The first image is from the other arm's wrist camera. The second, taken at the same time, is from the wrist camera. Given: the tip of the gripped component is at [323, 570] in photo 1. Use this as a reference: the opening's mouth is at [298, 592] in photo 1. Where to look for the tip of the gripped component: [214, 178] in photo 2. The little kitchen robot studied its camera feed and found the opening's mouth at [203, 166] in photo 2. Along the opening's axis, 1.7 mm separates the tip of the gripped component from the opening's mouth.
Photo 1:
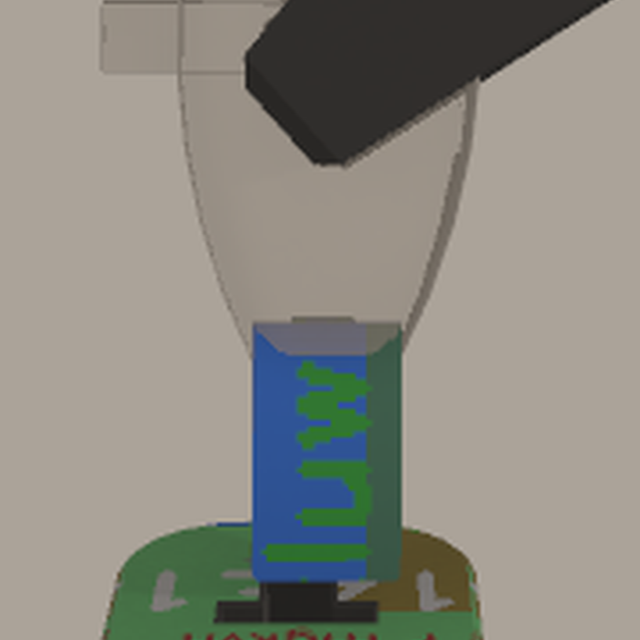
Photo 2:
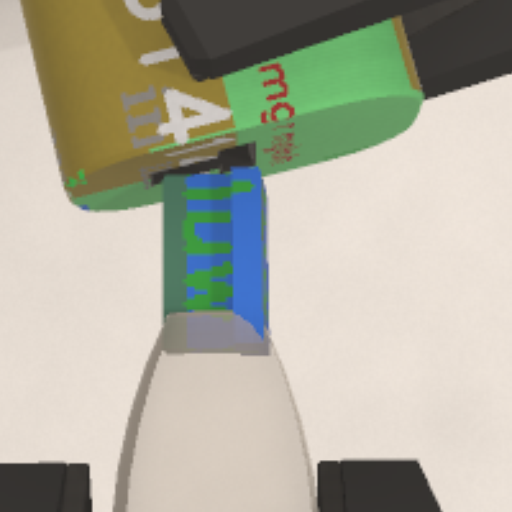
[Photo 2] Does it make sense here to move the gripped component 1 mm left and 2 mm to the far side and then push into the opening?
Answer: Not yet. Tilt the gripped component's rear end 14 degrees right, pivoting on its leading end. Turn it 4 degrees clockwise, as seen from its rear end. Then make that move, and slide it straight in.
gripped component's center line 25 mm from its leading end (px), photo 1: [325, 189]
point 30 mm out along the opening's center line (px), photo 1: [296, 148]
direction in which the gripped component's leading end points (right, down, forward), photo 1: [-0.01, 1.00, -0.05]
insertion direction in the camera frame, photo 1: [0.00, 0.98, 0.19]
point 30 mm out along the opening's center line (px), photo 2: [282, 474]
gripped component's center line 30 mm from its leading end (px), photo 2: [217, 500]
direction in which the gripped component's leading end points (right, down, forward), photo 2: [-0.01, -0.96, 0.28]
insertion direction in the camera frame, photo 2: [-0.24, -0.93, 0.27]
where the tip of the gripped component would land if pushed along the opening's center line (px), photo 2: [209, 161]
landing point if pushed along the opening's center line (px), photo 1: [323, 595]
